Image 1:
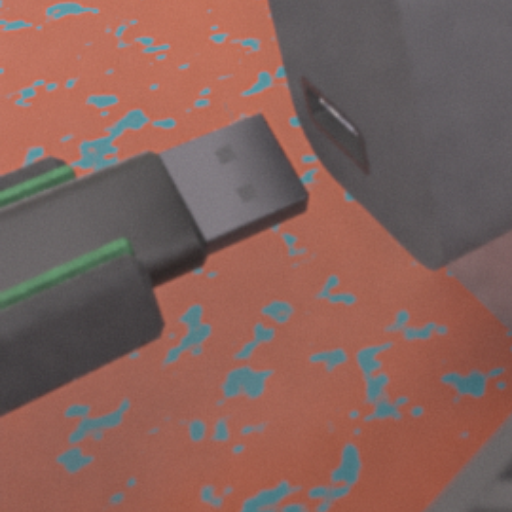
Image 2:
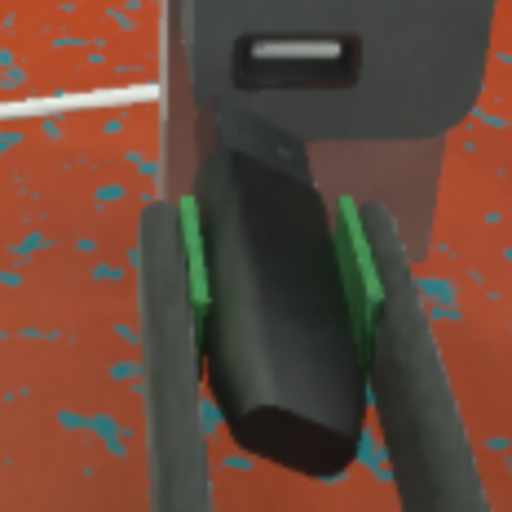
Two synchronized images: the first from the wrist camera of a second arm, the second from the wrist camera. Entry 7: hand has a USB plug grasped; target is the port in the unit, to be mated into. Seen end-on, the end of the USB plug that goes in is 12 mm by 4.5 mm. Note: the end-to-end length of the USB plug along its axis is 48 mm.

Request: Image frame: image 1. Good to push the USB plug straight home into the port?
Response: No. Roll the USB plug 30° anticlockwise, as seen from its back end. Shift the USB plug 1.5 mm toward the top of the picture and 8.3 mm toward the viewer. Then push it straight in.

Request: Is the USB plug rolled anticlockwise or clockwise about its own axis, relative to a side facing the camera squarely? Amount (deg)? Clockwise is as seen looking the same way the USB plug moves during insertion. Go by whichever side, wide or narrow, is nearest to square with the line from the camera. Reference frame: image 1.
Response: 22° anticlockwise

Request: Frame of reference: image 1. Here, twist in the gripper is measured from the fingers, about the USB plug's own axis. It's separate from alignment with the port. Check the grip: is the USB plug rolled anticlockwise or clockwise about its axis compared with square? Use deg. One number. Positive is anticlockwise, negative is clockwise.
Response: -28
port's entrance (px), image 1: (335, 124)
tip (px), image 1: (284, 161)
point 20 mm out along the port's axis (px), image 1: (156, 204)
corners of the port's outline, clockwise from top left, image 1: (304, 83), (358, 133), (365, 167), (312, 117)
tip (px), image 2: (249, 131)
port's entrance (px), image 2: (297, 61)
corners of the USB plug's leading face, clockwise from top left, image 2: (213, 92), (305, 140), (283, 170), (192, 123)
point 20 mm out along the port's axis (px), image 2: (328, 158)
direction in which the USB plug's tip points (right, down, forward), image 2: [0.04, -0.55, 0.83]
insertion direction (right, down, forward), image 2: [0.00, -0.55, 0.83]
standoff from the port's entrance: 4.5 mm
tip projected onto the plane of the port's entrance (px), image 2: (244, 111)
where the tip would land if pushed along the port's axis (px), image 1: (321, 145)
